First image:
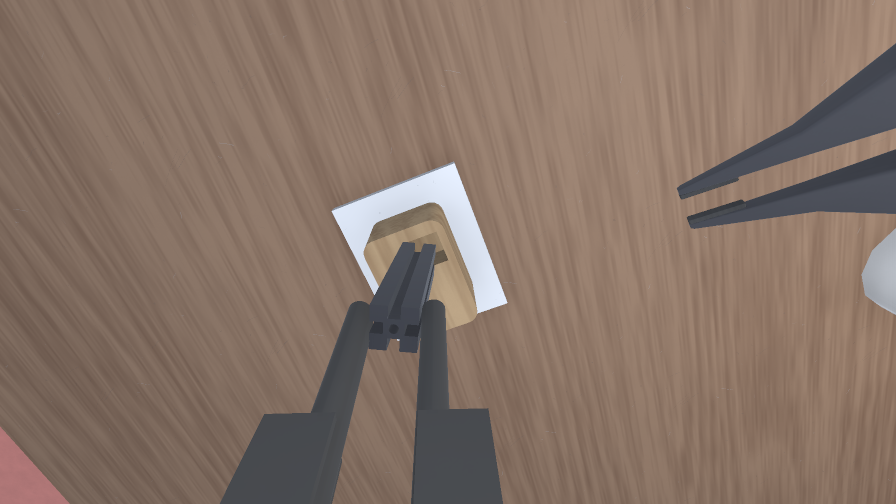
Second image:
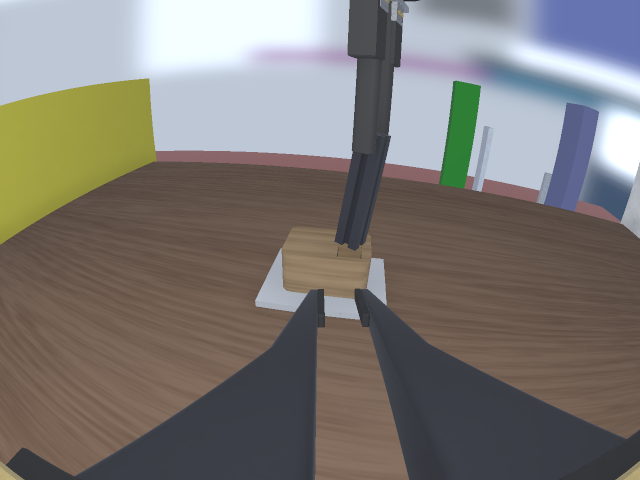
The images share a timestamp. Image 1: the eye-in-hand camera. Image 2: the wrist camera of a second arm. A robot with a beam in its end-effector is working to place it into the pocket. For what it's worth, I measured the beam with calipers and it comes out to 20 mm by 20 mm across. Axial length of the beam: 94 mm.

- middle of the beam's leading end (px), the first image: [418, 258]
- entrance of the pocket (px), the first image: [427, 251]
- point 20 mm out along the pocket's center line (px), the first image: [426, 264]
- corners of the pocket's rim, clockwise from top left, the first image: [405, 243], [436, 231], [448, 260], [418, 271]
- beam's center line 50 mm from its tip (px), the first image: [407, 289]
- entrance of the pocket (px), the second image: [349, 251]
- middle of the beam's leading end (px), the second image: [350, 242]
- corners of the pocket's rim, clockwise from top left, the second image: [338, 244], [361, 246], [361, 258], [336, 256]
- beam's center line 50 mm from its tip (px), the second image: [362, 187]
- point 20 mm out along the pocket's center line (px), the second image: [351, 230]
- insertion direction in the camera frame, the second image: [-0.04, 0.87, 0.49]
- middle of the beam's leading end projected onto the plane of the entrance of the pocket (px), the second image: [349, 247]
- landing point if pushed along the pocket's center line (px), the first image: [418, 255]

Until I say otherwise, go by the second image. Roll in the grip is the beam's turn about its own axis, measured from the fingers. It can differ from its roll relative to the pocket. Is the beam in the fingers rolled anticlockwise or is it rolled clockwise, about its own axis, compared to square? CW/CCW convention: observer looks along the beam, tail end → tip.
clockwise

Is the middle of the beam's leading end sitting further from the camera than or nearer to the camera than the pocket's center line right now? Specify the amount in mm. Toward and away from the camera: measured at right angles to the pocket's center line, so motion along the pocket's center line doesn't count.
further, 5.7 mm

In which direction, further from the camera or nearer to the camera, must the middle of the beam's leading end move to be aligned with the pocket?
nearer

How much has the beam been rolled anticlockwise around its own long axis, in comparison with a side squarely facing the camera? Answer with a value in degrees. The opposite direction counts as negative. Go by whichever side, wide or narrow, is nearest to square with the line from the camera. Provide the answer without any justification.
-22

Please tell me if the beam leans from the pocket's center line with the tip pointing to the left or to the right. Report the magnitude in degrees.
left, 7 deg

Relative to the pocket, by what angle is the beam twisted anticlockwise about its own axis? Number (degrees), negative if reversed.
-25

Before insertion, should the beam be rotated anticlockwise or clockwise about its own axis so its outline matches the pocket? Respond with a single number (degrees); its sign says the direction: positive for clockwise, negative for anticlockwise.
-25
